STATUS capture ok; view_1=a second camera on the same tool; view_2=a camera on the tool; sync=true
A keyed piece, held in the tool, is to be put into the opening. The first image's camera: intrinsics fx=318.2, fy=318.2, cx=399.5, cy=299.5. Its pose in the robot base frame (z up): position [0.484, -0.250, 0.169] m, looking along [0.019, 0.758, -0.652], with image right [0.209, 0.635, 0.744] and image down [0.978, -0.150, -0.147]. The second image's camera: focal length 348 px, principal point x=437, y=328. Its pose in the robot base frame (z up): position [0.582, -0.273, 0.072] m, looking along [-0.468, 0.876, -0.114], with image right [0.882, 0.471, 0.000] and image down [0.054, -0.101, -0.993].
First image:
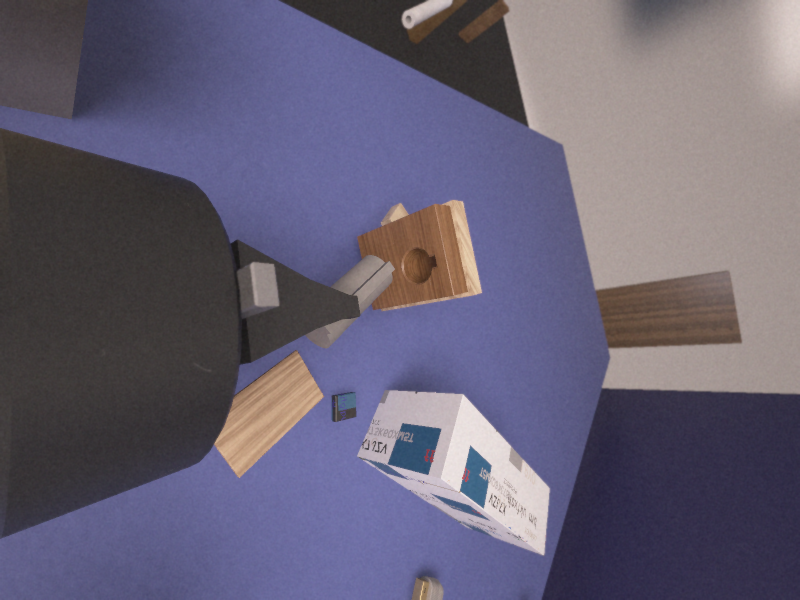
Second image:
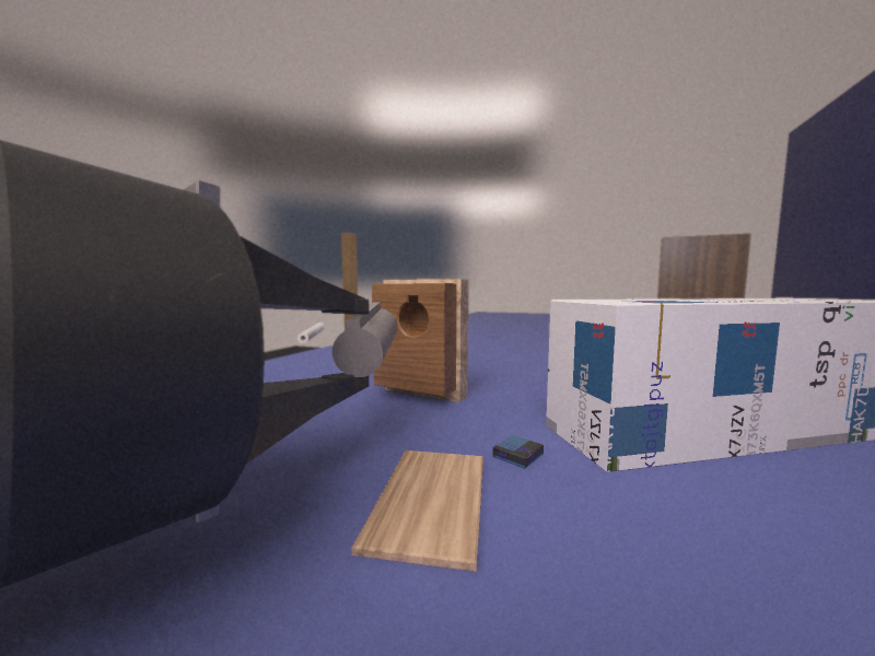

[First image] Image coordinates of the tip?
x=377, y=271

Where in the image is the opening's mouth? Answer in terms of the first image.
x=416, y=266

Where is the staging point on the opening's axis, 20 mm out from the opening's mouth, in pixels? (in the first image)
x=395, y=268

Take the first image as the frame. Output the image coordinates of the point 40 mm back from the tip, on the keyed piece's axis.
x=326, y=319

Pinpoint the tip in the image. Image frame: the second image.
x=378, y=326

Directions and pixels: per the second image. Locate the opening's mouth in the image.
x=412, y=319

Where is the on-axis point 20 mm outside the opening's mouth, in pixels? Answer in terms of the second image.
x=393, y=322

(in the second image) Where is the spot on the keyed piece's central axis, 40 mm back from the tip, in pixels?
x=362, y=347

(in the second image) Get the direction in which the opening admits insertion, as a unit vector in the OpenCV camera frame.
[0.47, -0.10, 0.88]

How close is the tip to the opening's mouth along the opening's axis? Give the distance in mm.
33.2 mm

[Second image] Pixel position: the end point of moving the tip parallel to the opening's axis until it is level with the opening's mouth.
x=412, y=321

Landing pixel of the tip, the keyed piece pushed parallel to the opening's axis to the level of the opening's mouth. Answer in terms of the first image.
x=414, y=266

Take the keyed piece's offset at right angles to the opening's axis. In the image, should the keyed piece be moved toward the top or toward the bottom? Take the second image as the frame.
Top

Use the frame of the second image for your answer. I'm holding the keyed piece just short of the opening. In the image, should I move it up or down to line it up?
up

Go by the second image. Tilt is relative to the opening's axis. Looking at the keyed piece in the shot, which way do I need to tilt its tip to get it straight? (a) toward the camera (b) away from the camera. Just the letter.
a

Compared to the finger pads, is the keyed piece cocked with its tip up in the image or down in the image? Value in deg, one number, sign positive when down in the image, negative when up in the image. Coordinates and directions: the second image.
-12.3

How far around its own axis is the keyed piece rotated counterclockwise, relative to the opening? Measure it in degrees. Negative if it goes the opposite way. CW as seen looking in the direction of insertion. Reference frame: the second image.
+4.1

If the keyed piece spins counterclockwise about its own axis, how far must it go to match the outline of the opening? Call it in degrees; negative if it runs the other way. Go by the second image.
-4.1

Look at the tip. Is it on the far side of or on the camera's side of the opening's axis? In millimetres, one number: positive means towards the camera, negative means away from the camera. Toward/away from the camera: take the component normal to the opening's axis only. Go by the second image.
-0.2

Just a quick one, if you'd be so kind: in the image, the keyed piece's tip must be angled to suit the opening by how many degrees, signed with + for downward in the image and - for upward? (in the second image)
+10.3°

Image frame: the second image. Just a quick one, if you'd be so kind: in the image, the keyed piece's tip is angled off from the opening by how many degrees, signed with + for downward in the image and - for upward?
-10.3°
